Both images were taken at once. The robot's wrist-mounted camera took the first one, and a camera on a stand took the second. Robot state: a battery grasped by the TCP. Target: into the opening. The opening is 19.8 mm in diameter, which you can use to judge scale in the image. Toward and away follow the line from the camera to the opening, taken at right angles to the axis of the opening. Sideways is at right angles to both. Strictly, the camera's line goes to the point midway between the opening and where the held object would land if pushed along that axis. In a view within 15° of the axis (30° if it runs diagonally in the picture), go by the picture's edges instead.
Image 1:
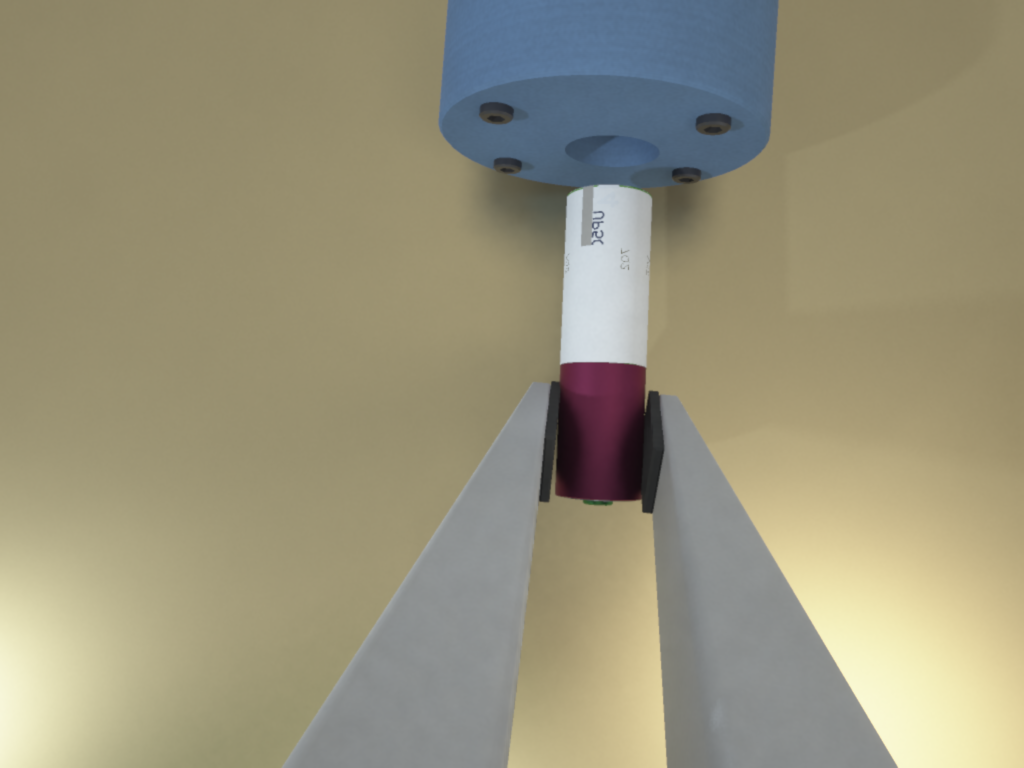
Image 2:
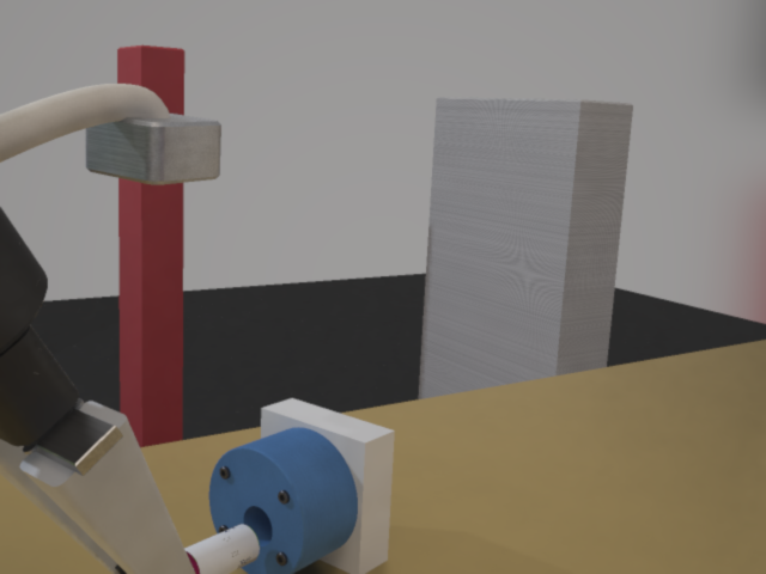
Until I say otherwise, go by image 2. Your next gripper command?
Swing the battery's tail end 2.6° away from the camera, pivoting on its tip. Shift the battery 4.9 mm up in the image and 3.0 mm toward the camera. Then push it straight in.
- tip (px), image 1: (609, 196)
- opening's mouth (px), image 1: (611, 152)
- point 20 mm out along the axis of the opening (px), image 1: (605, 246)
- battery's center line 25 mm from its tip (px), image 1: (605, 310)
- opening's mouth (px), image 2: (257, 526)
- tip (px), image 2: (246, 543)
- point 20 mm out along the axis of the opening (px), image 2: (226, 540)
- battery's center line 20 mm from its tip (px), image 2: (214, 557)
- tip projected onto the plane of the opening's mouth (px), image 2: (258, 537)
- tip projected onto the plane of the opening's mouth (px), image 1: (611, 160)
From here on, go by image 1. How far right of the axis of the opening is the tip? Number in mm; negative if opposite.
0.1
